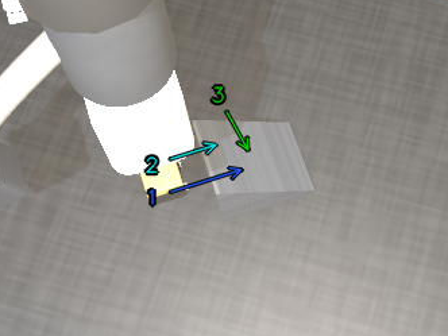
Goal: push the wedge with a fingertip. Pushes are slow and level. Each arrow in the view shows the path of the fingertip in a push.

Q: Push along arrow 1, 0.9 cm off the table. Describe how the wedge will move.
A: It slides along with almost no turn.

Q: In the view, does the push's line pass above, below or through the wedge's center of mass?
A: Through it

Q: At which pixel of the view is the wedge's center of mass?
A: (242, 166)
